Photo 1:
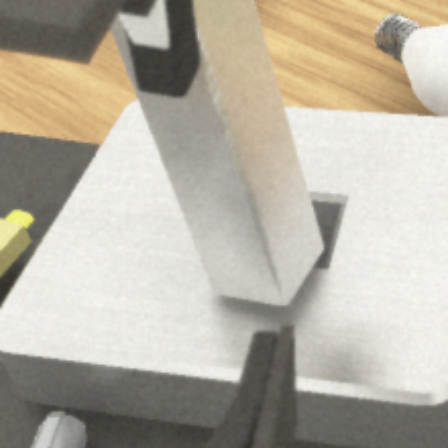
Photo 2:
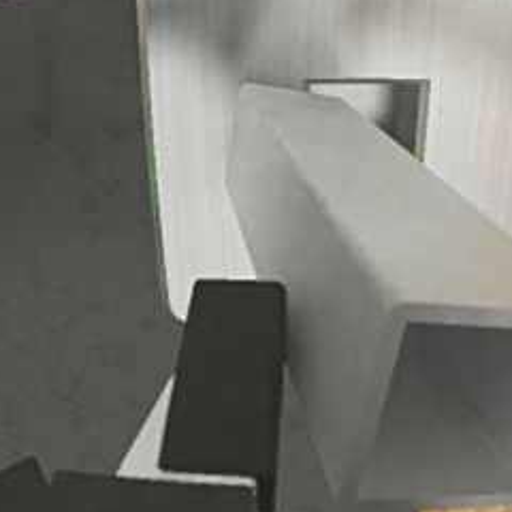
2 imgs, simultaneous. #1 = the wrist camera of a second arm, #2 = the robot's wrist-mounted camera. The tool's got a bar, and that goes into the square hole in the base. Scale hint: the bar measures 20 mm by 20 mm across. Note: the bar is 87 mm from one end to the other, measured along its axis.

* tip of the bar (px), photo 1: [269, 268]
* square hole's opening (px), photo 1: [290, 226]
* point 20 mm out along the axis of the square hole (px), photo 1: [279, 166]
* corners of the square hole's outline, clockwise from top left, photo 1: [260, 191], [341, 198], [323, 264], [235, 255]
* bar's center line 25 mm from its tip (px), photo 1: [239, 181]
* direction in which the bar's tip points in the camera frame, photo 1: [0.19, 0.83, 0.52]
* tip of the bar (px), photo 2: [284, 141]
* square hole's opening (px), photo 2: [364, 138]
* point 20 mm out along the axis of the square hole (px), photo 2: [382, 185]
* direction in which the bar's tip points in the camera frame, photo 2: [-0.25, -0.34, 0.91]
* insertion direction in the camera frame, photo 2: [-0.12, -0.49, 0.87]
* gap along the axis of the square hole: 2.7 mm
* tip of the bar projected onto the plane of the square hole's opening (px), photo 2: [283, 136]
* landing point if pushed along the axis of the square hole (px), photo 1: [270, 276]
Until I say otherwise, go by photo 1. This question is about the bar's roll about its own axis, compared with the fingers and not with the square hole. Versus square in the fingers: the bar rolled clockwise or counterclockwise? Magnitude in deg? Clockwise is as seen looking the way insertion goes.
10° clockwise
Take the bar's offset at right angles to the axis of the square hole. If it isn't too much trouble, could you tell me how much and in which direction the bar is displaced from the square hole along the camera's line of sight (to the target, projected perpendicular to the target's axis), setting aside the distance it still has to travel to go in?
14.1 mm toward the camera
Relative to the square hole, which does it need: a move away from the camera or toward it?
away
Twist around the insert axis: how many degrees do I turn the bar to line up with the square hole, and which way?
12°, counterclockwise
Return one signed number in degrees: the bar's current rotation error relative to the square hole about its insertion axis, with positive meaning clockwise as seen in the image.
12
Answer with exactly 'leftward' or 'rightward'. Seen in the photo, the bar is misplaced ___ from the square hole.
leftward
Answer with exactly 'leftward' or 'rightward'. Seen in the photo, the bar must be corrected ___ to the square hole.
rightward
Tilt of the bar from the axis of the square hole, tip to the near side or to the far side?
near side
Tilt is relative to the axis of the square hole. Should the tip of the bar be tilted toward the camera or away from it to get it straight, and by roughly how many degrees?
Away from the camera, 10°
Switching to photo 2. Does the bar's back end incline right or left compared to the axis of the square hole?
right
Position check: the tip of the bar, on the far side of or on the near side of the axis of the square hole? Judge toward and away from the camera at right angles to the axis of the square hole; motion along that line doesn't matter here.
near side
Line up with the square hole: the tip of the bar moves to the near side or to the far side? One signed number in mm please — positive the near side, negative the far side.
-4.7
